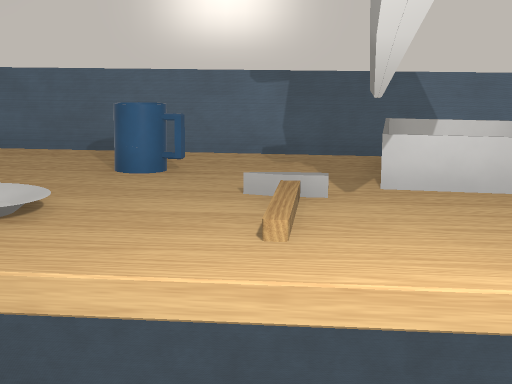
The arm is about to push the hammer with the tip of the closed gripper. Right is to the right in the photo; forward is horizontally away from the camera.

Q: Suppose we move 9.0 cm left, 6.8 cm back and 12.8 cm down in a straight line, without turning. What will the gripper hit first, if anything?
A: The hammer
